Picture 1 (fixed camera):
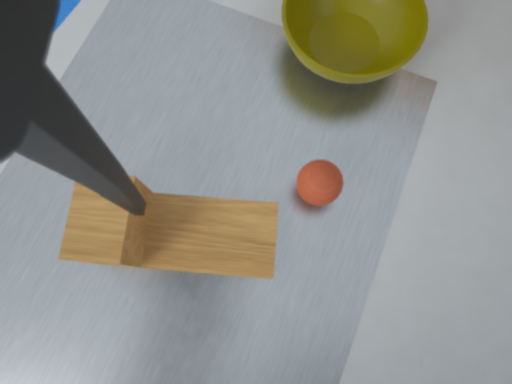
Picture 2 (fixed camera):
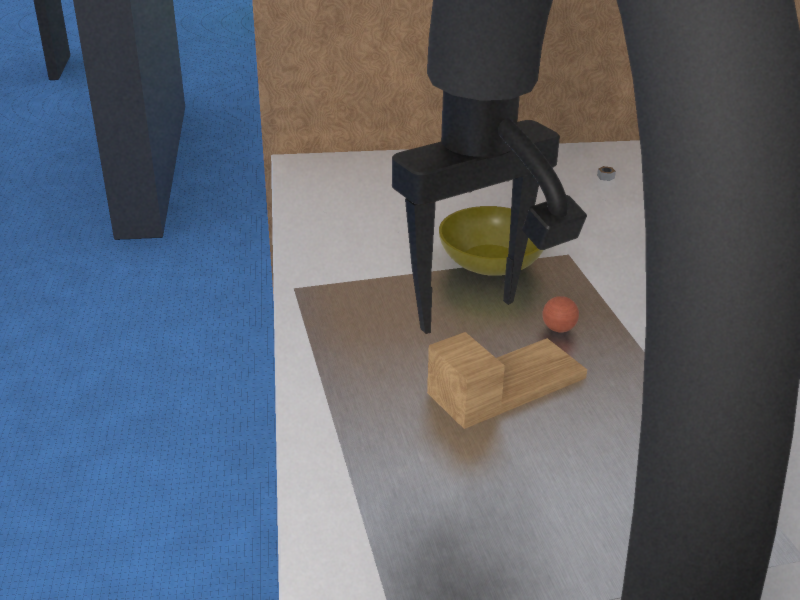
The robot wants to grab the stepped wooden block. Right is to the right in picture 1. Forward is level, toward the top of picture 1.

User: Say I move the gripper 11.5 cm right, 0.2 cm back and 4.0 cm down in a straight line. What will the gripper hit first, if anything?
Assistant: Nothing
